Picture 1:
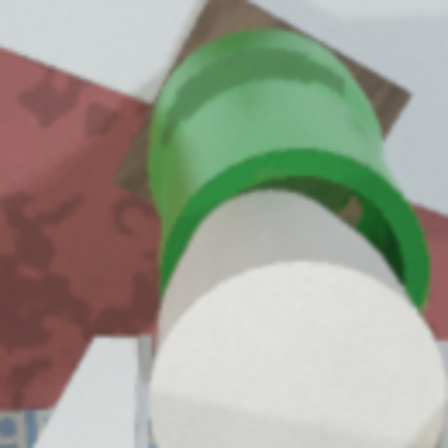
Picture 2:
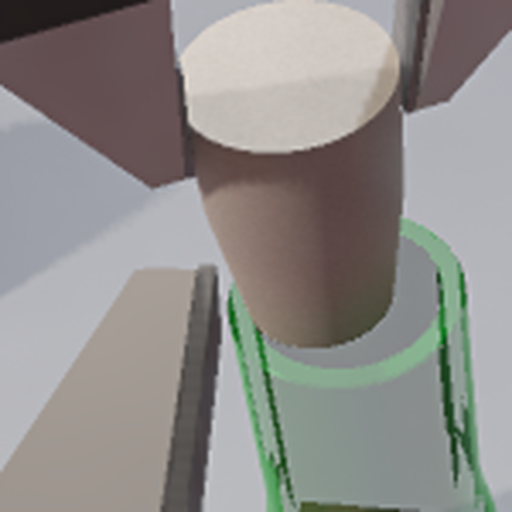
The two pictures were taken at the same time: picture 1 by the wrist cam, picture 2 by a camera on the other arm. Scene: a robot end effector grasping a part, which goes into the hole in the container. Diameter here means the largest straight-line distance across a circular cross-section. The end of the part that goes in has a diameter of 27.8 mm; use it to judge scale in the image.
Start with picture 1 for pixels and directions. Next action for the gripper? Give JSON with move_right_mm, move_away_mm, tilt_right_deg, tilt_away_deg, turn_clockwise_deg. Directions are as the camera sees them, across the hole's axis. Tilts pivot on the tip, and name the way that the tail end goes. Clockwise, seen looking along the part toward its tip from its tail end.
{"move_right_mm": 3.0, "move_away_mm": 2.2, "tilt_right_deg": 0, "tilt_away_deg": 0, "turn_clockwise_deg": 0}
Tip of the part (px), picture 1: (268, 272)
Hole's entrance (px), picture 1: (295, 281)
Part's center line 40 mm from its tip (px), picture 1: (295, 396)
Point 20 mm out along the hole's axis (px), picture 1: (309, 337)
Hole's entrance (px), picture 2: (346, 294)
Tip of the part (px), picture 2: (320, 292)
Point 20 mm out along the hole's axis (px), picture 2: (331, 197)
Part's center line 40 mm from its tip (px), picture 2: (287, 84)
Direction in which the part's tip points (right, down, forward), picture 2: [0.09, 0.67, 0.74]
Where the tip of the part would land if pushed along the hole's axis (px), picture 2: (320, 295)
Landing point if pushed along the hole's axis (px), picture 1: (268, 271)
